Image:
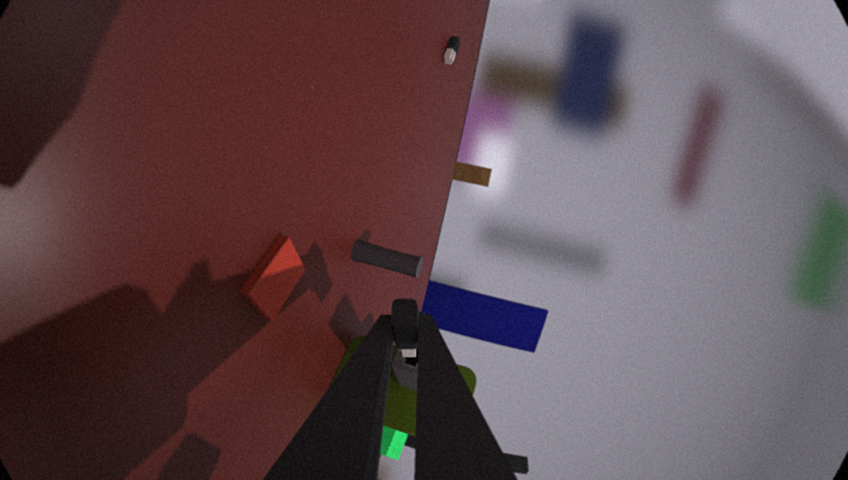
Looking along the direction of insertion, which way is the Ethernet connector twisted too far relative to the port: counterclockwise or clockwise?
counterclockwise
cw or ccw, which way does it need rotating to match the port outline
cw
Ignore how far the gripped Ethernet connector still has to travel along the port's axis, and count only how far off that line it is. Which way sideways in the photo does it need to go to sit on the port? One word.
right
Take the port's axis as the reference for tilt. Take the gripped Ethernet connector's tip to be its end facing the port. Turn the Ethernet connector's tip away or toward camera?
away
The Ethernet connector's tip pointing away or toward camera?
toward
